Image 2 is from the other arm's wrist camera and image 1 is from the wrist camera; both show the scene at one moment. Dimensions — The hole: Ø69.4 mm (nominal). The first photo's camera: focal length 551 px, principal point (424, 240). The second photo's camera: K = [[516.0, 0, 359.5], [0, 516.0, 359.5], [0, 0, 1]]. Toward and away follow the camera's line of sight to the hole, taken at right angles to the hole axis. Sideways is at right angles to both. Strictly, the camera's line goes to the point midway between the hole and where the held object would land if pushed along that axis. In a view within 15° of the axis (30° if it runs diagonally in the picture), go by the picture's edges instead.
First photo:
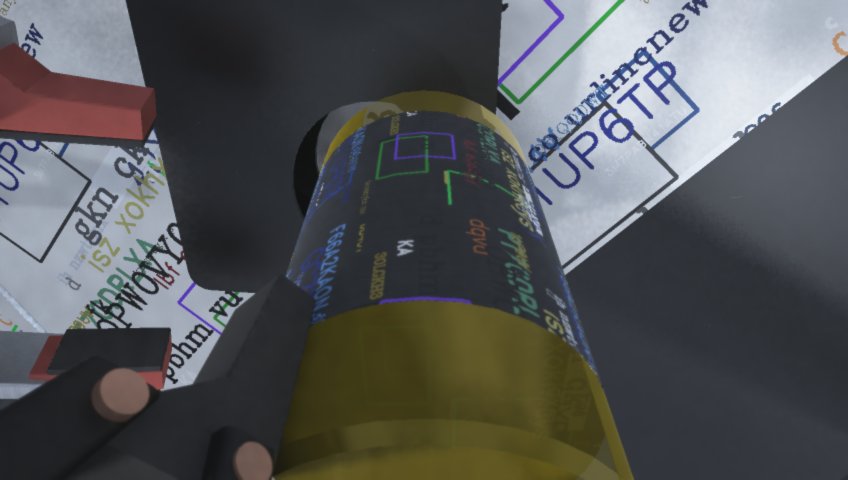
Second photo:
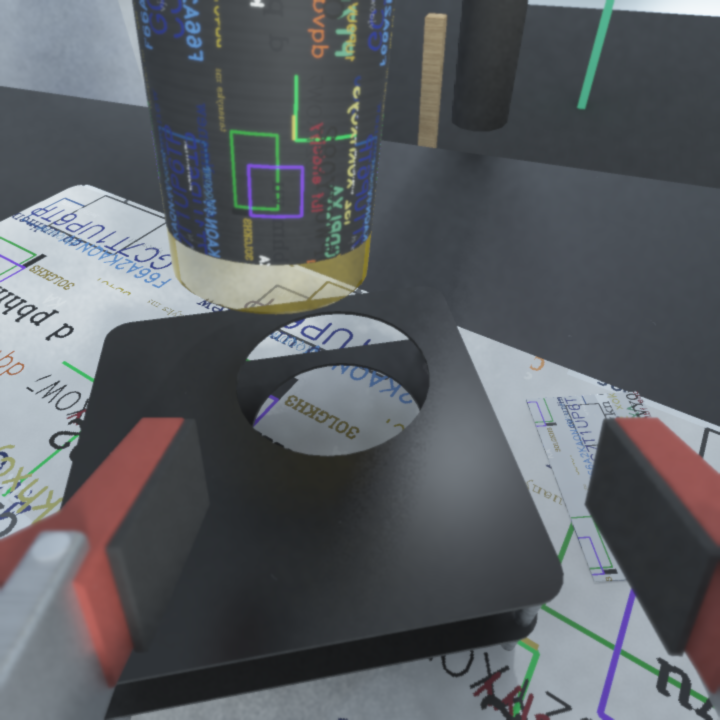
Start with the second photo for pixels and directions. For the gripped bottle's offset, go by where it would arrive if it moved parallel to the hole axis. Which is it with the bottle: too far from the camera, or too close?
Too far from the camera, 22.5 mm.
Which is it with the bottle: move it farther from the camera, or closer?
Move it closer to the camera, 22.5 mm.
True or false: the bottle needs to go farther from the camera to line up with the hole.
False
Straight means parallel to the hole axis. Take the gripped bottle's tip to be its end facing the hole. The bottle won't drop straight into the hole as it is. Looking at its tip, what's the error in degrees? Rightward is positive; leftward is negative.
-8°
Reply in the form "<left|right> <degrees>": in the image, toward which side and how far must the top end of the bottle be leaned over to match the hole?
left 8
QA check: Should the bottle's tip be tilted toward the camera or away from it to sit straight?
The tip should be tilted 7° away from the camera.
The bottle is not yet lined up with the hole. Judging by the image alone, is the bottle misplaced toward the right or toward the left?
Toward the left
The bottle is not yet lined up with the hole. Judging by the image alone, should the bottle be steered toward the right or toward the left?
Toward the right
